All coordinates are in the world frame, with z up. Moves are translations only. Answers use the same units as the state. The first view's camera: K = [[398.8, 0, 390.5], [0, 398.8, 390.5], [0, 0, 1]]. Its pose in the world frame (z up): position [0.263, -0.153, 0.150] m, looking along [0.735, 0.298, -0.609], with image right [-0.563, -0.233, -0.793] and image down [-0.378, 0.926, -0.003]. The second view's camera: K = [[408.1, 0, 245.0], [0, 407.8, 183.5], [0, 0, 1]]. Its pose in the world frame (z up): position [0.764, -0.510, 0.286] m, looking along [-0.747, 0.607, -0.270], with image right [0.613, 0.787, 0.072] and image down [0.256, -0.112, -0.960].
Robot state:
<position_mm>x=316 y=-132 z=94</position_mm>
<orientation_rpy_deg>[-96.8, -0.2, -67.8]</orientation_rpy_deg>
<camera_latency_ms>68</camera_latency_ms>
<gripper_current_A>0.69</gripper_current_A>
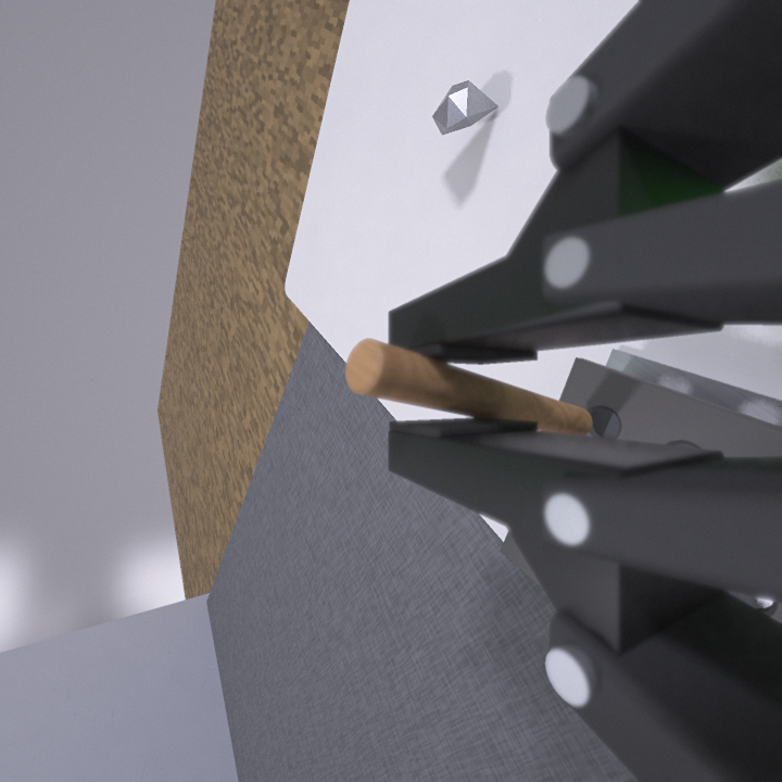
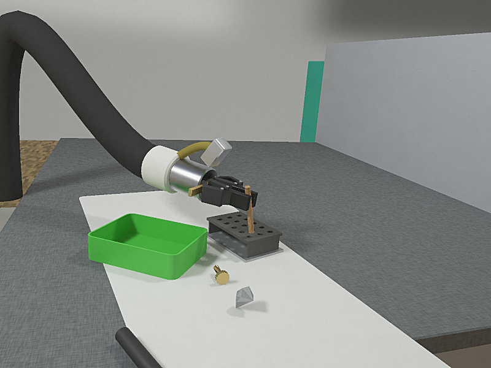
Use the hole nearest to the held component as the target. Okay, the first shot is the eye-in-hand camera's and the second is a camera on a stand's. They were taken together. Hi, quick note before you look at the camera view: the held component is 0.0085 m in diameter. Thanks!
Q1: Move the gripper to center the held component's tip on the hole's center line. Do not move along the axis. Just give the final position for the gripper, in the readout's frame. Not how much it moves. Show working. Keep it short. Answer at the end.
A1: Now at x=316 y=-132 z=94
Move by x=-3 y=0 z=0
x: 316 - 3 = 313
y: -132 + 0 = -132
z: 94 + 0 = 94
Answer: x=313 y=-132 z=94
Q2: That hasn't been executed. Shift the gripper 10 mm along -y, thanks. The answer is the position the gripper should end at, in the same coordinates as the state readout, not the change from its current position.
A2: x=316 y=-142 z=94
